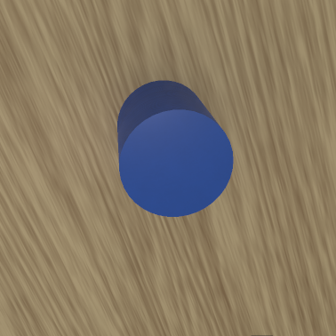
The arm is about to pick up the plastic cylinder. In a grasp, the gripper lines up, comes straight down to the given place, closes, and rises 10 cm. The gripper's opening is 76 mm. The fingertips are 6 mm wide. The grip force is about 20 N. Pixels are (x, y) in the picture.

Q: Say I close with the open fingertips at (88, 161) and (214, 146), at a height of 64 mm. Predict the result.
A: A finger hits the plastic cylinder on the way in.
